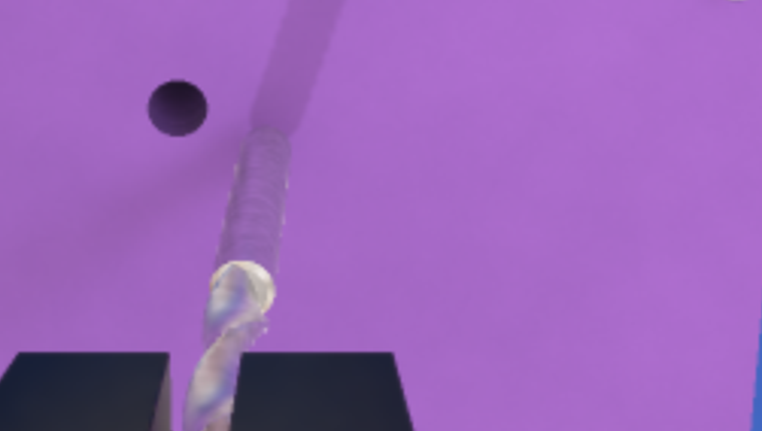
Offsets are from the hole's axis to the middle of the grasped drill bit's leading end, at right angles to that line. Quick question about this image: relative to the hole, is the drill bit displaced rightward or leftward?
It's displaced rightward.
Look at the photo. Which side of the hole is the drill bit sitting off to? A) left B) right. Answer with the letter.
B
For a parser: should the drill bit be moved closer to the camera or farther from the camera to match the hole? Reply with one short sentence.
It should be moved closer to the camera.
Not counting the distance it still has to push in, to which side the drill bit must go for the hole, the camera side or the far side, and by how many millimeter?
To the camera side, 2.9 mm.
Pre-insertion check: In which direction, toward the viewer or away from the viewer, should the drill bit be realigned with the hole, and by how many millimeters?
Toward the viewer, 2.9 mm
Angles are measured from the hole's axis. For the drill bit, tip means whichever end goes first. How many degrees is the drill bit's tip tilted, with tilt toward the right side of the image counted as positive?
4.8°
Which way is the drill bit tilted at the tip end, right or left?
Right
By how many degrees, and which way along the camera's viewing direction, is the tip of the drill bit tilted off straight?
2.8° away from the camera
